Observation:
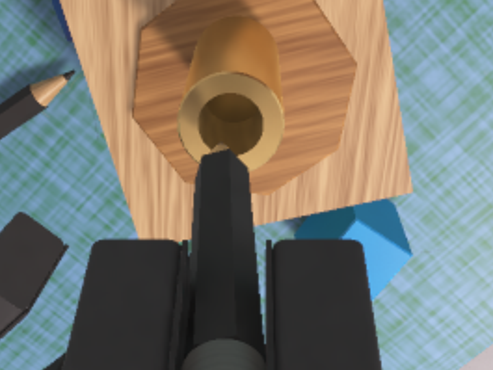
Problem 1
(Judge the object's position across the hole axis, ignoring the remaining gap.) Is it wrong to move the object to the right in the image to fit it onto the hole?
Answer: No
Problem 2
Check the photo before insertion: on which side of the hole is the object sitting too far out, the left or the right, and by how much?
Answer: The left, 2 mm
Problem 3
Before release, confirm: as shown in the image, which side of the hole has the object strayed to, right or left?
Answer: Left
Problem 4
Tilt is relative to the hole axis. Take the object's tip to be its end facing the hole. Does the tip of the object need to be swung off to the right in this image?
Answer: Yes.
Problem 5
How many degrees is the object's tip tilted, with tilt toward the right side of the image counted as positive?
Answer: -2.4°
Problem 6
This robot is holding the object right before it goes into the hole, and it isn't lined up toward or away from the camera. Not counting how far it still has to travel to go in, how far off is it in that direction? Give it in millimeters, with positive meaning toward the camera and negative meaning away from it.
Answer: -4 mm
